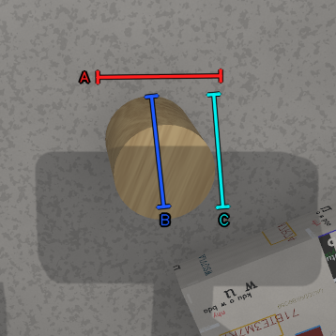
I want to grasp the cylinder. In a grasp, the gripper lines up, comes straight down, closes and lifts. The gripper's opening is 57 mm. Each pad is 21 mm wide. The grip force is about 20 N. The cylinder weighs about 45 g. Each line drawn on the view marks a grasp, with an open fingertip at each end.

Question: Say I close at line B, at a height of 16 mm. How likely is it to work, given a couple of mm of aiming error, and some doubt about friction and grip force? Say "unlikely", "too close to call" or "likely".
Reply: likely
